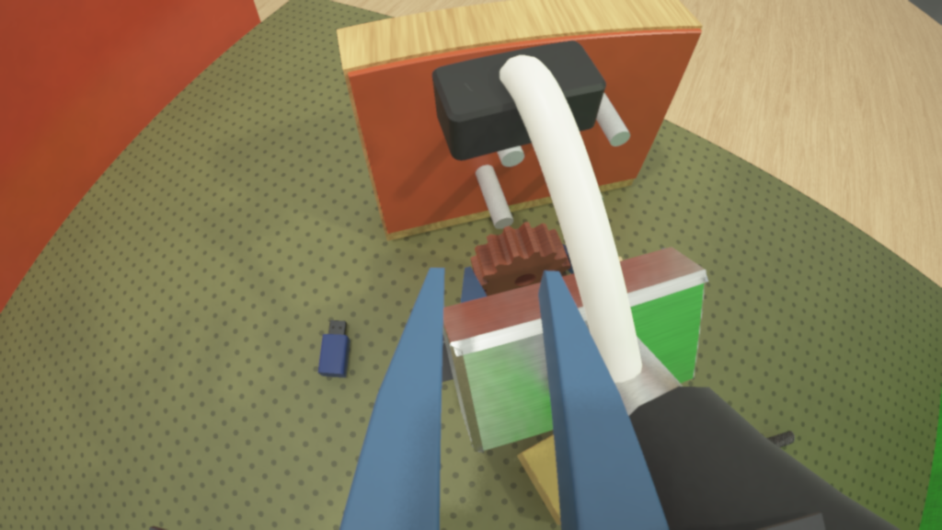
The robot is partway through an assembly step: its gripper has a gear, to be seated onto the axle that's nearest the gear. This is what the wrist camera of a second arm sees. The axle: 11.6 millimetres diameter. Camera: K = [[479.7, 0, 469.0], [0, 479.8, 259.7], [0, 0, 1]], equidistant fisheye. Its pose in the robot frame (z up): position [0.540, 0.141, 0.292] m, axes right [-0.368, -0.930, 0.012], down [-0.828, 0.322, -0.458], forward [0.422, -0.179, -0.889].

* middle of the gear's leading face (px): (515, 251)
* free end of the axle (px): (504, 223)
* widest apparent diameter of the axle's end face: 20 px
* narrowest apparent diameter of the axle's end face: 9 px
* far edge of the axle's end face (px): (505, 227)
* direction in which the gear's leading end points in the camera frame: [-0.21, -0.82, 0.54]
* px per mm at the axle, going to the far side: 0.8

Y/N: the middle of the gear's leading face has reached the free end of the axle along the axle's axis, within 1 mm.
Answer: no
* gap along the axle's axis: 21.3 mm
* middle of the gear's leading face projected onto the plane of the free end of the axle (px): (504, 220)
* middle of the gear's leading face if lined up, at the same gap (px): (515, 254)

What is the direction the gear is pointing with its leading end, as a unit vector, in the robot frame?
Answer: [0.98, -0.16, -0.11]

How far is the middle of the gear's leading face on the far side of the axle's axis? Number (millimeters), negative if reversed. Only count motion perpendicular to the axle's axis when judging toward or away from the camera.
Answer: -3.1

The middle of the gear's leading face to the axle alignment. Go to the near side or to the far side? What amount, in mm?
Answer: far side, 3.1 mm

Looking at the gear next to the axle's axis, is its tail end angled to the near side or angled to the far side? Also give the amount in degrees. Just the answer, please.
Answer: near side, 7°

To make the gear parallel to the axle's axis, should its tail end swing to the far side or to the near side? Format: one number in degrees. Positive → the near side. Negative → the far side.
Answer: -7

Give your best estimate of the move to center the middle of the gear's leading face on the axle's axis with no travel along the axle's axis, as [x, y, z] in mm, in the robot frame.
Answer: [0.0, -0.1, -3.2]

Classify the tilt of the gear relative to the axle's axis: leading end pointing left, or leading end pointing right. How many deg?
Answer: right, 2°

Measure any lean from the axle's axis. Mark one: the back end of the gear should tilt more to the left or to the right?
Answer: right

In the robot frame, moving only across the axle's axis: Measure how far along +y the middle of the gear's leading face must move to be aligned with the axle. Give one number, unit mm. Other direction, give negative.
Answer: -0.1
